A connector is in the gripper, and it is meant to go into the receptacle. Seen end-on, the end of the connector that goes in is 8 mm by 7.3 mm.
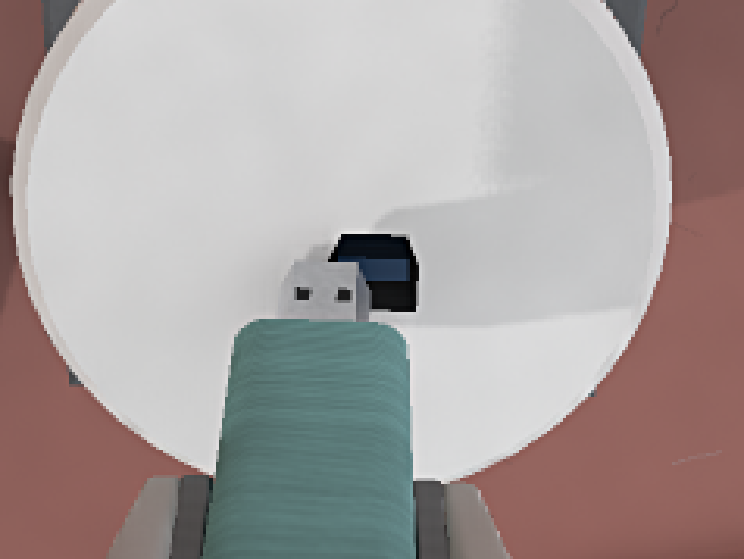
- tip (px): x=324, y=295
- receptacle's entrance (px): x=372, y=273
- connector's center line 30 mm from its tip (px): x=312, y=517
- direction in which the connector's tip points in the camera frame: [0.03, -0.57, 0.82]
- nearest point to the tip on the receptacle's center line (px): x=372, y=280
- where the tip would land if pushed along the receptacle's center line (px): x=324, y=287
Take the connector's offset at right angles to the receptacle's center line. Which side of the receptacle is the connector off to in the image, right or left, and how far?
Left, 4 mm
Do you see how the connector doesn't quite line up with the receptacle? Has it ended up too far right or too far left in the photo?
It's ended up too far left.
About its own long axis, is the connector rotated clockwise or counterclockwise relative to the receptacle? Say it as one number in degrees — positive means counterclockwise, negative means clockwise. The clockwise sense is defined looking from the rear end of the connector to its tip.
0
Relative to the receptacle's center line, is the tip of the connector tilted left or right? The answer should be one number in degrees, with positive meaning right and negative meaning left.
2
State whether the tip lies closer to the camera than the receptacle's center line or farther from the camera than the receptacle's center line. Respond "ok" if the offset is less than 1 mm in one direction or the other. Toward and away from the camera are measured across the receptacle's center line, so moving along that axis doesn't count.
farther
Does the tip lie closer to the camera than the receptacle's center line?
no
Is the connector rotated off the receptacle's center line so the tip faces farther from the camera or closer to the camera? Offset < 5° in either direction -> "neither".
closer
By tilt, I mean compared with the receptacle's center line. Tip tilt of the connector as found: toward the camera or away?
As found, the tip is tilted 6° toward the camera.
